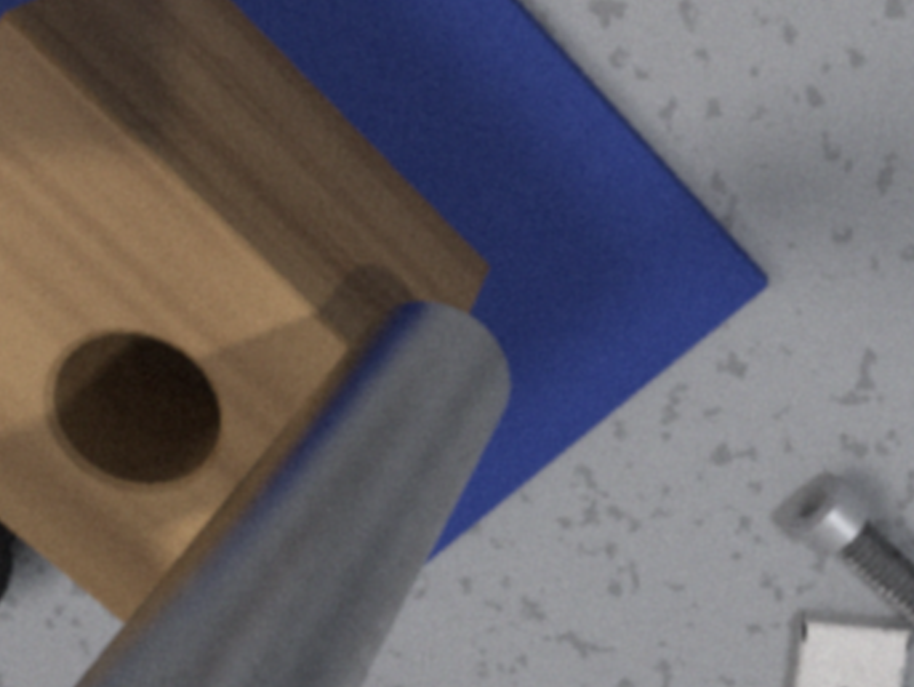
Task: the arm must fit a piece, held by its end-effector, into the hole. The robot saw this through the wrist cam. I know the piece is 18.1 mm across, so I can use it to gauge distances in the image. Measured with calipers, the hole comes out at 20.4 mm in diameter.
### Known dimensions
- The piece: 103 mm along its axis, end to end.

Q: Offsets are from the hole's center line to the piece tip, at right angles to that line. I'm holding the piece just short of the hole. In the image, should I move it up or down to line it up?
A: down
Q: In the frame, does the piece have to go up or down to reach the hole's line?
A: It has to go down in the frame.
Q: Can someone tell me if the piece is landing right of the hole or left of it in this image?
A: It's landing right of it.
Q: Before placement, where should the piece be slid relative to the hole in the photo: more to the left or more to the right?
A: It should be slid more to the left.
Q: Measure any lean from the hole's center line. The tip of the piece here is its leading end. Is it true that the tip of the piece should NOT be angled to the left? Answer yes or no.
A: no
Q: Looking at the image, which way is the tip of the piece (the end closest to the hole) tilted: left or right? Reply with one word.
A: right
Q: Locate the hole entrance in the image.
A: [135, 412]
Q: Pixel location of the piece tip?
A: [430, 377]
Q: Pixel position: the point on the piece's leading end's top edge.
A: [423, 301]
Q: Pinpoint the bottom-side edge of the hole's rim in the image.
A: [148, 487]
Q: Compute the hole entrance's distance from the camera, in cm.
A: 21.2 cm
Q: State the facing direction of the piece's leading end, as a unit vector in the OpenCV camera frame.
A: [0.07, -0.42, 0.91]
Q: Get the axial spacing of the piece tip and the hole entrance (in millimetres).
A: 12.4
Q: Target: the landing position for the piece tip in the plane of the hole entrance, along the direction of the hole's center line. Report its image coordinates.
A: [449, 337]
